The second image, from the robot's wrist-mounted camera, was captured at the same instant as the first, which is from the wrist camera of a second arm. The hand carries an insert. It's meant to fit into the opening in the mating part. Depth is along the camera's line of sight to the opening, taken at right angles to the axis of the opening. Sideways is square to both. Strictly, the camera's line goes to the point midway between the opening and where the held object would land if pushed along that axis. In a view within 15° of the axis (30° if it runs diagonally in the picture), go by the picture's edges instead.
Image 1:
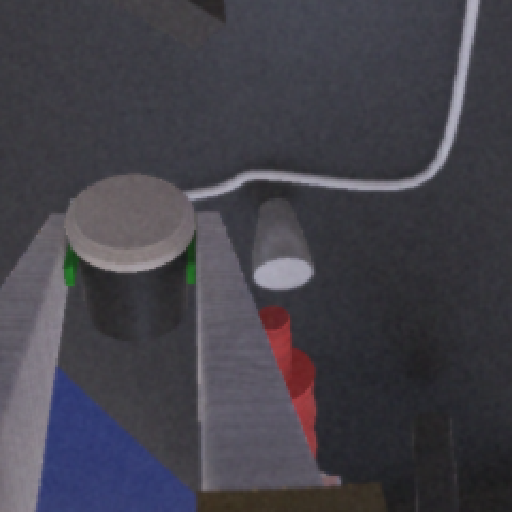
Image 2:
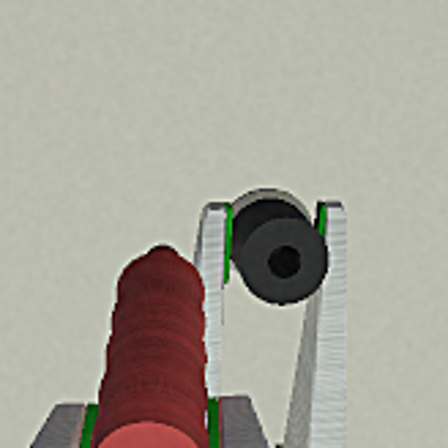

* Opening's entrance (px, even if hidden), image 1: [136, 302]
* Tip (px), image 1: [272, 317]
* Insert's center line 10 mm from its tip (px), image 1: [275, 350]
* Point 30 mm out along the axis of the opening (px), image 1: [144, 392]
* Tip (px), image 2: [162, 260]
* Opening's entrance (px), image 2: [284, 262]
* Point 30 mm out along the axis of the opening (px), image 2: [316, 307]
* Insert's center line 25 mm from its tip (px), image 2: [159, 308]
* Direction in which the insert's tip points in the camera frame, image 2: [-0.03, -0.44, 0.90]
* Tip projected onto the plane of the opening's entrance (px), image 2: [158, 247]
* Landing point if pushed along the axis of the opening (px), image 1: [275, 284]
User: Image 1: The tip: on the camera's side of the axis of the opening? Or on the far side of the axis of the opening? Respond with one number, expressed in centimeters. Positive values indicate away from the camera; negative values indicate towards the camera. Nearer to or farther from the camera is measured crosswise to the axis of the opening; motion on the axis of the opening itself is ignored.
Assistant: 0.49
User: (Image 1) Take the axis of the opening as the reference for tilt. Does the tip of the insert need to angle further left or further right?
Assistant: Further right
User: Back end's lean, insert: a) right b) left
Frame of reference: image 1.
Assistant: a
